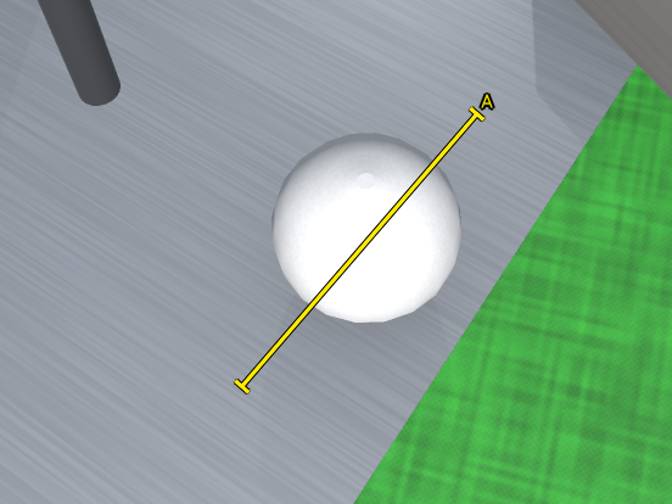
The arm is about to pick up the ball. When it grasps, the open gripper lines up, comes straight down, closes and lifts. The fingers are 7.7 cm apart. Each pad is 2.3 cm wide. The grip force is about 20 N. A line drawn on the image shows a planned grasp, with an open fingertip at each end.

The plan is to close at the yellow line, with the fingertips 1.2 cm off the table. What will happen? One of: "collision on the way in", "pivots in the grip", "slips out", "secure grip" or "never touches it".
secure grip
